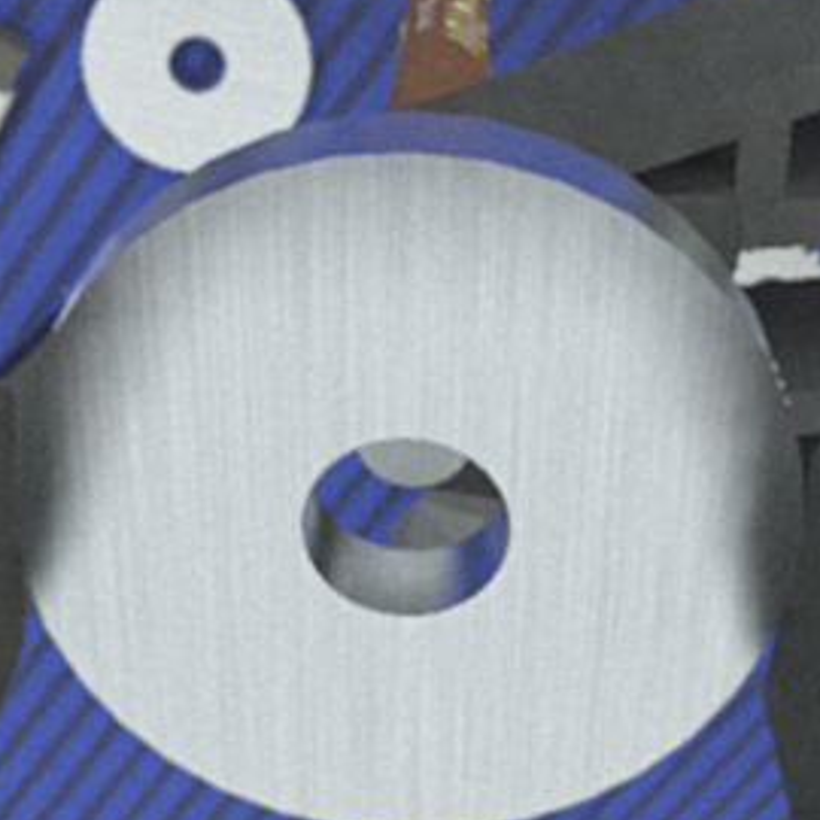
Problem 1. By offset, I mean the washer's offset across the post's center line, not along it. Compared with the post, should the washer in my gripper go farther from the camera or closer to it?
It should go closer to the camera.
